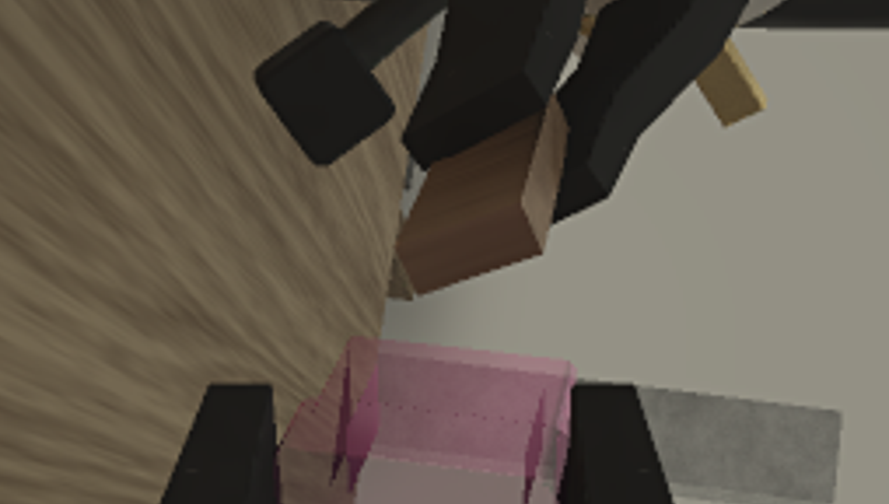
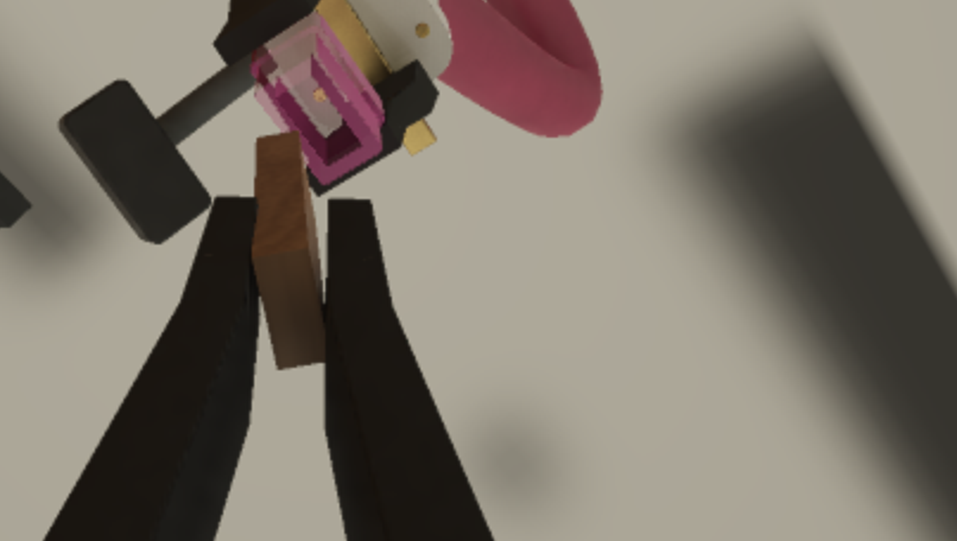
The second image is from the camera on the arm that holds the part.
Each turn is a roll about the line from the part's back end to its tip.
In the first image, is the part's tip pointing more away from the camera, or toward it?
Toward
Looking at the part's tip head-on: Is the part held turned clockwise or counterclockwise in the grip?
Clockwise
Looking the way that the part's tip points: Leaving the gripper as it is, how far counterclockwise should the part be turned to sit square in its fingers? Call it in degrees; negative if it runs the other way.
-10.9
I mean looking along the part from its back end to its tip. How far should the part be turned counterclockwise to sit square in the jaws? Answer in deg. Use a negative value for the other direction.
-10.9
